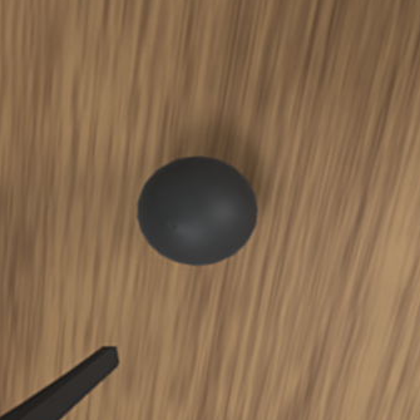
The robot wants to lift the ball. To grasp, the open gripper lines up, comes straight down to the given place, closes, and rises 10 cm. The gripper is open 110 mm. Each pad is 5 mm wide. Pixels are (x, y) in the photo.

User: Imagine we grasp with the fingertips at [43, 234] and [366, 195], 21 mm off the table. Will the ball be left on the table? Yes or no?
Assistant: No
